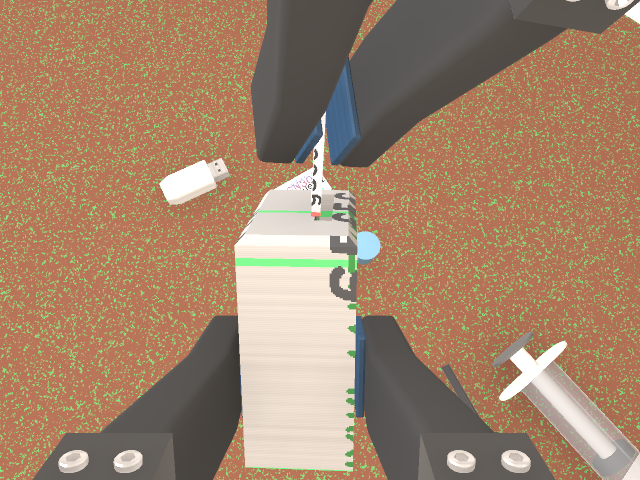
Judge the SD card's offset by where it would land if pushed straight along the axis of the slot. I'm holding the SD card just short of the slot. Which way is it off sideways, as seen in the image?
Left.
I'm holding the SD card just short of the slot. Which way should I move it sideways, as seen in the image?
Right.
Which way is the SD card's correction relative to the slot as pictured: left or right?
Right
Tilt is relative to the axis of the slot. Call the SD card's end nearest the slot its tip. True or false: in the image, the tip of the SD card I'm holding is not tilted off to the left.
False
